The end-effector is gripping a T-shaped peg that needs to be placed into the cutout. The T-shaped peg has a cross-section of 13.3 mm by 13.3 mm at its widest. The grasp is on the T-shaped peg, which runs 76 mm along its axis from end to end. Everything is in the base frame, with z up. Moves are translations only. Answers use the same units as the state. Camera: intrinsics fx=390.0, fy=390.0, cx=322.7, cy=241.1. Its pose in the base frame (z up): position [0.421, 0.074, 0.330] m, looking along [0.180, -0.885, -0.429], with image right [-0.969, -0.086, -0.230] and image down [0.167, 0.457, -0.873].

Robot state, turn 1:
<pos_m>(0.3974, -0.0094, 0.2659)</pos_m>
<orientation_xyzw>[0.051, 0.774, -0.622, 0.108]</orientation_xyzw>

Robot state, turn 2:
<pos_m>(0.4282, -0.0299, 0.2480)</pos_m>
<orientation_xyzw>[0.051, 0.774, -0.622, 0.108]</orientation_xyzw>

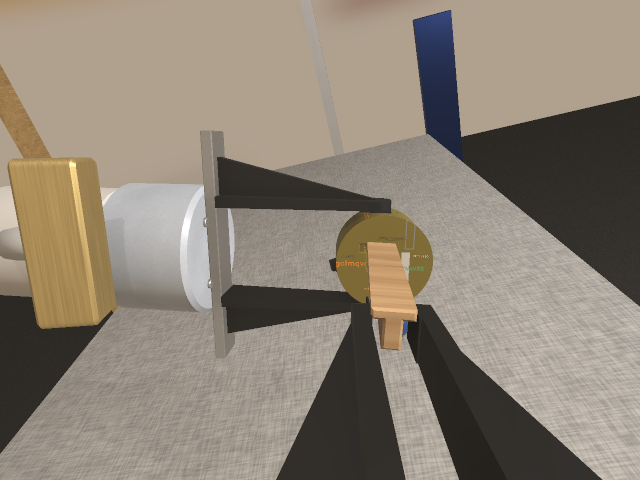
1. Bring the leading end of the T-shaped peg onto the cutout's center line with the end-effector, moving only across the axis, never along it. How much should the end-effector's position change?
(0.0032, 0.0008, -0.0023)
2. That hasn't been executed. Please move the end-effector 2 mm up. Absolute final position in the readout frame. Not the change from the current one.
(0.4282, -0.0299, 0.2500)
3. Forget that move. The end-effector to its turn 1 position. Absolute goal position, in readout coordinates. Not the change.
(0.3974, -0.0094, 0.2659)
